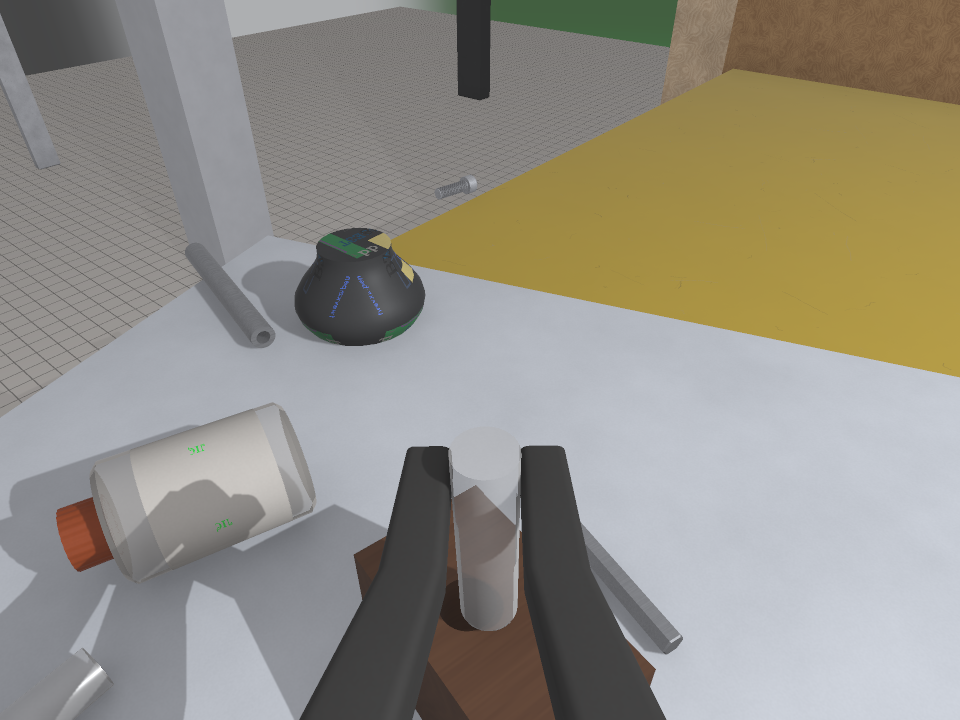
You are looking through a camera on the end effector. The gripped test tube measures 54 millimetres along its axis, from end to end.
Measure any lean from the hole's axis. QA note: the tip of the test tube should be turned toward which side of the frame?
Left
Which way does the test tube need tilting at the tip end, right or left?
Left
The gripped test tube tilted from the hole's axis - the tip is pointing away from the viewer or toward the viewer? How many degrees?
Away, 1.3°
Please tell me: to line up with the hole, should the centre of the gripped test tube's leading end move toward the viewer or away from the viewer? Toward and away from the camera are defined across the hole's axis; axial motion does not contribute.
Away
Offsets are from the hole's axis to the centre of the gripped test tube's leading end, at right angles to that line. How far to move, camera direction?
2 mm away from the camera.
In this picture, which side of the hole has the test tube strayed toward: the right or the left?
It has strayed toward the right.
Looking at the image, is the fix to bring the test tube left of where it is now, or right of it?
The fix is to bring it left.
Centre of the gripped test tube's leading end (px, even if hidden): (488, 606)
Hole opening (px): (467, 603)
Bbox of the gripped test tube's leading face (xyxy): [463, 583, 514, 630]
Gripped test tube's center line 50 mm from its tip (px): (485, 466)
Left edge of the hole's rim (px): (438, 603)
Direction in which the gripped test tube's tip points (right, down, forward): [0.02, 0.78, 0.63]
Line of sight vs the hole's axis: 31.8°
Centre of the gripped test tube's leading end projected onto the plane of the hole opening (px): (488, 610)
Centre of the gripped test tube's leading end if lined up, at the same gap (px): (467, 599)
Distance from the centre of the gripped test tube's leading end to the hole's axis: 6 mm
